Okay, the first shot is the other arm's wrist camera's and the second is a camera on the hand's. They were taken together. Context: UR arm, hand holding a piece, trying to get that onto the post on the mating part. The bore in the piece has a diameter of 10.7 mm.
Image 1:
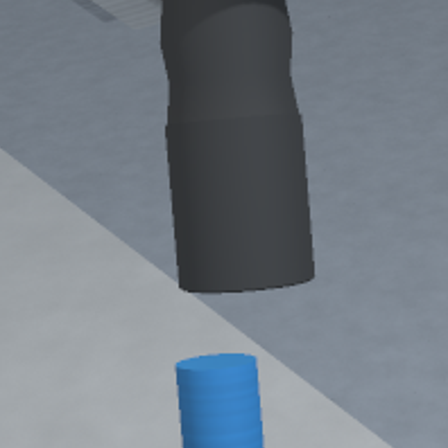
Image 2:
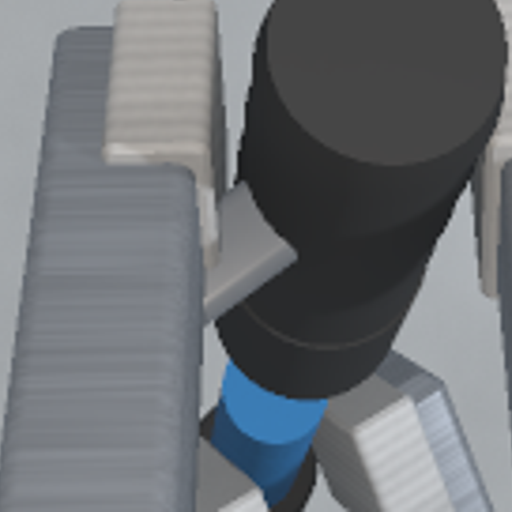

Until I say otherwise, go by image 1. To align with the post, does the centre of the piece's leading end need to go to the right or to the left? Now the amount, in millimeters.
left, 5 mm

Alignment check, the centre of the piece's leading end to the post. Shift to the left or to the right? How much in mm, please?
left, 5 mm

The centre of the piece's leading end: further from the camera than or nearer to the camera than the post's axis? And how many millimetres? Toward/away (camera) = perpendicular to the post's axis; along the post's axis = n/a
further, 4 mm

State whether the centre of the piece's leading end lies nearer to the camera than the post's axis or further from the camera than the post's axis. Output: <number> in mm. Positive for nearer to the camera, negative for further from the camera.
-4
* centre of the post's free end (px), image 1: (215, 361)
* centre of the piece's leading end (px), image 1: (247, 283)
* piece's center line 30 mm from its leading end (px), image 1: (227, 50)
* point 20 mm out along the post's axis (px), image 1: (202, 203)
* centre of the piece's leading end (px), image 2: (306, 301)
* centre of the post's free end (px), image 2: (276, 386)
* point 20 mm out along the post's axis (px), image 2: (290, 338)
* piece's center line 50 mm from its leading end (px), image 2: (359, 132)
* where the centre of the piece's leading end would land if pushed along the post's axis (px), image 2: (299, 324)
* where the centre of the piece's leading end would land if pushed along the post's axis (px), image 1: (252, 352)

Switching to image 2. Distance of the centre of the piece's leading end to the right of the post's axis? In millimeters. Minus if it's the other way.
2

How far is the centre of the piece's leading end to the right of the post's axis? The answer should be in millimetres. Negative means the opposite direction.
2
